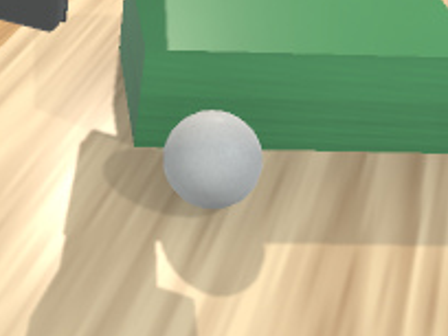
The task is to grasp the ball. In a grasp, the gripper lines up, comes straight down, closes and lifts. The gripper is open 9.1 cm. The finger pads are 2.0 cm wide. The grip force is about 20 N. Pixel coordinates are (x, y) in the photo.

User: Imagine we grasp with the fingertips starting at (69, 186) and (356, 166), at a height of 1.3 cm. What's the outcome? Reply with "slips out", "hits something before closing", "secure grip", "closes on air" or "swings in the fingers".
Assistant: secure grip
